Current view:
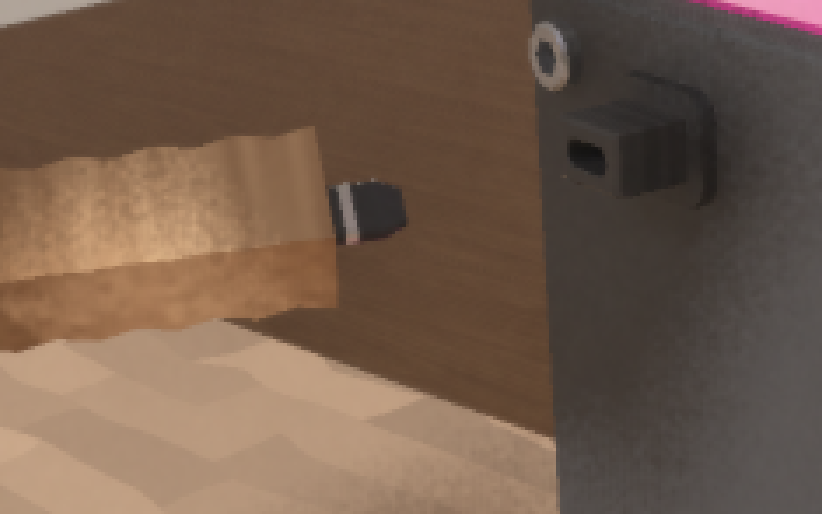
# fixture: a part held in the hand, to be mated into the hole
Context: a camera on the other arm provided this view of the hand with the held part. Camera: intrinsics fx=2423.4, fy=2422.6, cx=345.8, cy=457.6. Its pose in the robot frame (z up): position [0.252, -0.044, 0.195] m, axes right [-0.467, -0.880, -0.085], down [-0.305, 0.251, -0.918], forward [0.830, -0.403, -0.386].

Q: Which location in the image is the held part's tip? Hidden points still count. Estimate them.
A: [403, 206]
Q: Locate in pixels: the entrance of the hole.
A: [585, 157]
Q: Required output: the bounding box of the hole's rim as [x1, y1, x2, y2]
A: [566, 138, 605, 176]
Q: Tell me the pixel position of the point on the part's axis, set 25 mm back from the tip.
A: [46, 254]
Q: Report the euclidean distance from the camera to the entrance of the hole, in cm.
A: 19.0 cm
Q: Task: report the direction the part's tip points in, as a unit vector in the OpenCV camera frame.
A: [0.99, -0.14, 0.06]
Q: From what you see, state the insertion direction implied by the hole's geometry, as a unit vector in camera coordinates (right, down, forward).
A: [0.88, -0.25, 0.40]
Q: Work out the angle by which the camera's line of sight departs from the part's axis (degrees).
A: 84°
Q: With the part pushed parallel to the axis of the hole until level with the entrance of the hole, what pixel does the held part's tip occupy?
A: [660, 144]
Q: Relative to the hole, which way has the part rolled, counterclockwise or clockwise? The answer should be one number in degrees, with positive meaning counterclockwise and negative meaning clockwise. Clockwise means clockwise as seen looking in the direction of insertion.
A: -35
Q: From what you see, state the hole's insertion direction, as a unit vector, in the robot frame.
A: [0.00, -1.00, 0.00]
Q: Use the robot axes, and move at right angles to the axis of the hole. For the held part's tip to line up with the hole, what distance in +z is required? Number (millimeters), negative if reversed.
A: -3.1
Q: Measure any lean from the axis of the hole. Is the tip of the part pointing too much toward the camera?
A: Yes
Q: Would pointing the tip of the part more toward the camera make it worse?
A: Yes
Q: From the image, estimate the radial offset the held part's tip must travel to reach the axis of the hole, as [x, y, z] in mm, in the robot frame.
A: [10.3, 0.0, -3.1]
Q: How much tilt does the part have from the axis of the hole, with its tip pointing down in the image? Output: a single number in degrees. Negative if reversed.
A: 6
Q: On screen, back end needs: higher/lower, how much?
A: Lower, 6°
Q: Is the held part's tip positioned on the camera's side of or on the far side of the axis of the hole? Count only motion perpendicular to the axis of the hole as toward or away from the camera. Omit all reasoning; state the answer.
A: camera's side
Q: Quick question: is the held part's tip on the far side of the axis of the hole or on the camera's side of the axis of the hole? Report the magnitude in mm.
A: camera's side, 10.7 mm
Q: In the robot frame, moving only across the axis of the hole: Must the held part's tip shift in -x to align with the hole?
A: no
